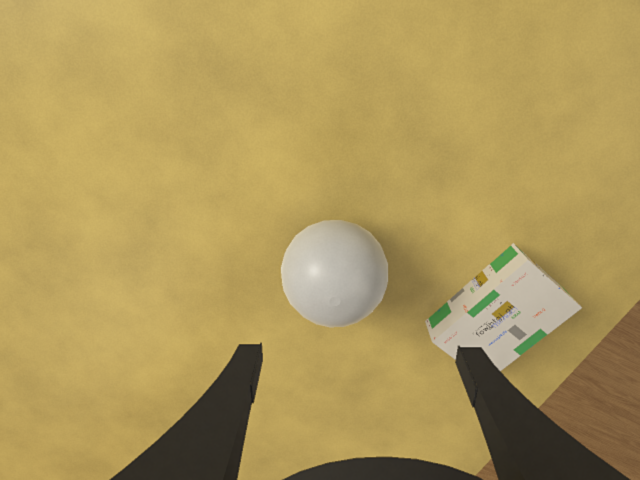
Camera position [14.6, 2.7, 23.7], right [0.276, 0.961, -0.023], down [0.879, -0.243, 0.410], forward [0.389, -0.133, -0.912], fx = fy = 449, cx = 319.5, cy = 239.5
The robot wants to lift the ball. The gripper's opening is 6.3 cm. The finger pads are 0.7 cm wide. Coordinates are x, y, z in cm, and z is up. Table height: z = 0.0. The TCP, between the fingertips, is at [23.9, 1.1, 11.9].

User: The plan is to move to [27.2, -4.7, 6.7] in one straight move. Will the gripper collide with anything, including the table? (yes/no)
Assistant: no
